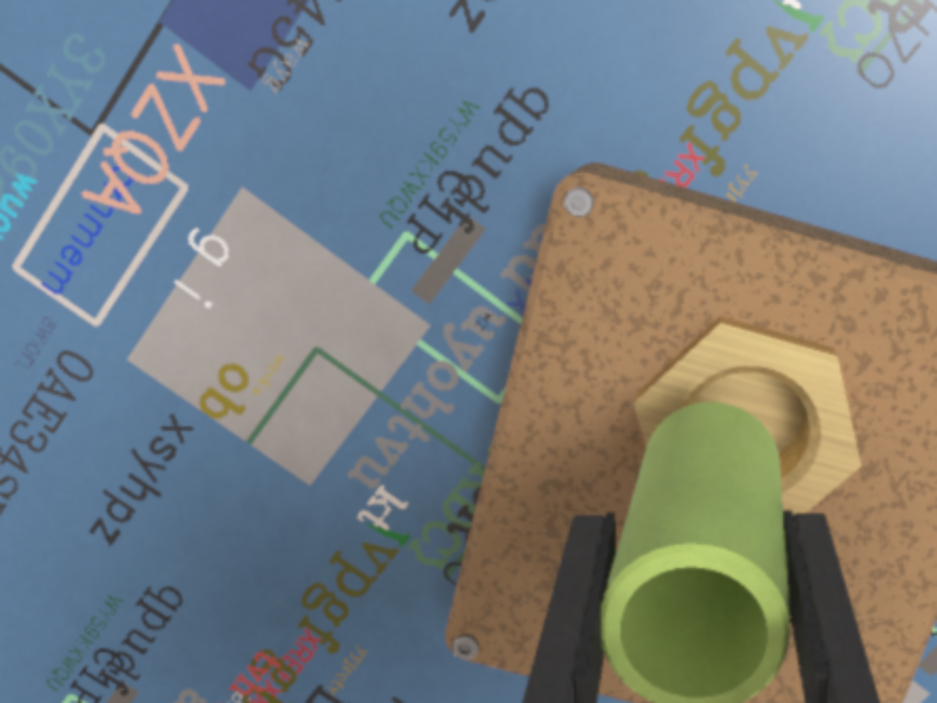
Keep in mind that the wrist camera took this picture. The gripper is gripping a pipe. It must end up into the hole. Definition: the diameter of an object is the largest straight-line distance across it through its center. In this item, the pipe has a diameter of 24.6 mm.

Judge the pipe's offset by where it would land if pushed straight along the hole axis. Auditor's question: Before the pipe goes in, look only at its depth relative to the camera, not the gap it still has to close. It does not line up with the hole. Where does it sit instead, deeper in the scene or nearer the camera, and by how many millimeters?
Nearer the camera, 1.3 mm

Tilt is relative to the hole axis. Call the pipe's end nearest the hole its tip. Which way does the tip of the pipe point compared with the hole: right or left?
Right

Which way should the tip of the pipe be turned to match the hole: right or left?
Left

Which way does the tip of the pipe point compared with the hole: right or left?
Right

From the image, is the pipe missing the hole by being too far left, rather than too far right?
Yes
